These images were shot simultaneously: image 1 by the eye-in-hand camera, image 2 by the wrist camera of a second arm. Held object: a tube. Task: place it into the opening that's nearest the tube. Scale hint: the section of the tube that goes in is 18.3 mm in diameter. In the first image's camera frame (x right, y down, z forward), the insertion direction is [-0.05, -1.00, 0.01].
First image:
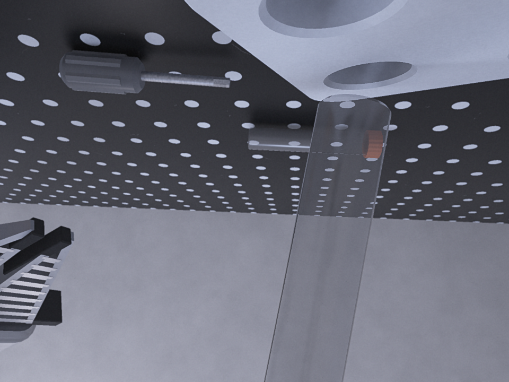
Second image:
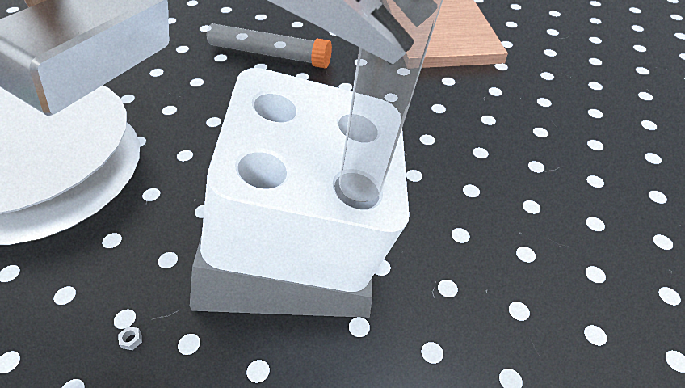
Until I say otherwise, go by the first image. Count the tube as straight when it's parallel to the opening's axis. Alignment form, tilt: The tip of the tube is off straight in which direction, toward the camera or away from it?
The tip is off straight by 9° away from the camera.
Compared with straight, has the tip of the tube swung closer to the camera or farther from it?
farther
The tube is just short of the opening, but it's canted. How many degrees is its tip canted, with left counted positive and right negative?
-12°
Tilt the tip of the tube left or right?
Left
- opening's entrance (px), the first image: (368, 77)
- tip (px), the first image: (354, 106)
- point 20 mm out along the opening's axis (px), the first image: (372, 156)
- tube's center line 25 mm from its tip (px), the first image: (336, 202)
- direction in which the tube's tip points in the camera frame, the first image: [0.20, -0.97, 0.09]
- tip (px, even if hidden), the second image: (360, 183)
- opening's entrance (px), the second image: (358, 188)
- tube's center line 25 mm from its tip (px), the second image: (369, 148)
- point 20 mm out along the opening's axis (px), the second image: (373, 156)
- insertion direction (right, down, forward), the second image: [-0.28, 0.63, 0.73]
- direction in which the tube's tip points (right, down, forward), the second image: [-0.09, 0.50, 0.86]
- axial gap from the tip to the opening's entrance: 7.2 mm
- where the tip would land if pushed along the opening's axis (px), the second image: (355, 194)
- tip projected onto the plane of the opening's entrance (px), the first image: (353, 78)
